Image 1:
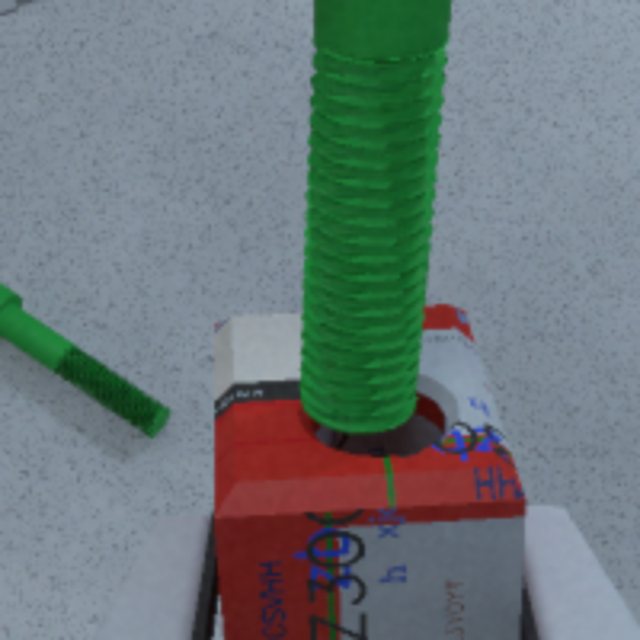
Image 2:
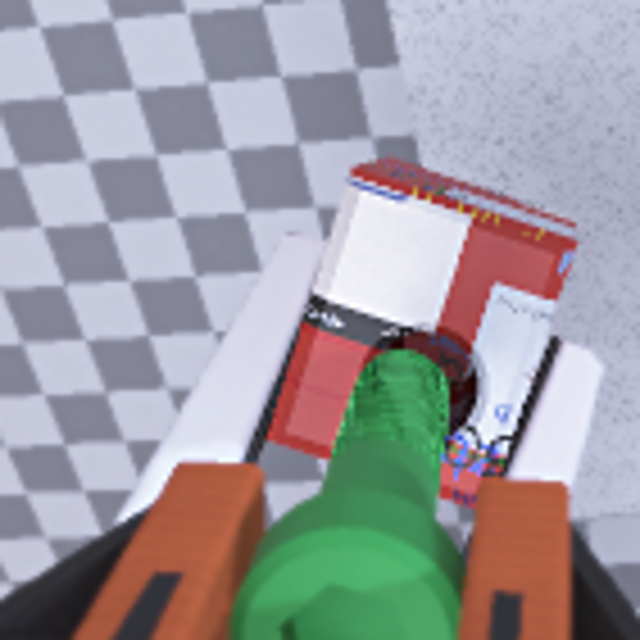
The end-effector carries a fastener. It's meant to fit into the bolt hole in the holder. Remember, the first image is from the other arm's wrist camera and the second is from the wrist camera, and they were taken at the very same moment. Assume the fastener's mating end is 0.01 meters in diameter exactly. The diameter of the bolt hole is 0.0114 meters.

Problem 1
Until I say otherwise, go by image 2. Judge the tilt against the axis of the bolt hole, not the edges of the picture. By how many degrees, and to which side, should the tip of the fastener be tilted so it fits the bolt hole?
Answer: 2° to the right

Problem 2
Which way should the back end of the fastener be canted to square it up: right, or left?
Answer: It should be canted left.

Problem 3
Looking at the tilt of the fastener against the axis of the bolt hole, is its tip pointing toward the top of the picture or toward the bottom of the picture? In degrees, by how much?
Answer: up, 5°

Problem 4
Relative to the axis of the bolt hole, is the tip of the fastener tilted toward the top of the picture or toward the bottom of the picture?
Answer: up

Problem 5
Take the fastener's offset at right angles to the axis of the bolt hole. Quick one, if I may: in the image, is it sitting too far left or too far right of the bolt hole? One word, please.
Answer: left

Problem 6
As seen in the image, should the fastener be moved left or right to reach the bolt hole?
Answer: Right

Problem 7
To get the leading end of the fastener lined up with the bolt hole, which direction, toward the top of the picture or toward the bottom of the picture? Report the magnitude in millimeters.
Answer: up, 0.4 mm
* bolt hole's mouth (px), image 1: [378, 409]
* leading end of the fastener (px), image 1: [357, 400]
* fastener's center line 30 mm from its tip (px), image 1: [378, 67]
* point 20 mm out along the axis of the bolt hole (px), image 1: [375, 195]
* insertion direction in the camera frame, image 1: [0.05, 0.89, 0.46]
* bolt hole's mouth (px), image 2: [423, 388]
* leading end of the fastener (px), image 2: [401, 394]
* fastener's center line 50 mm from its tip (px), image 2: [363, 567]
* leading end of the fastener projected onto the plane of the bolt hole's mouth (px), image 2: [403, 391]
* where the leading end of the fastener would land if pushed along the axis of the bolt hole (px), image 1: [357, 417]
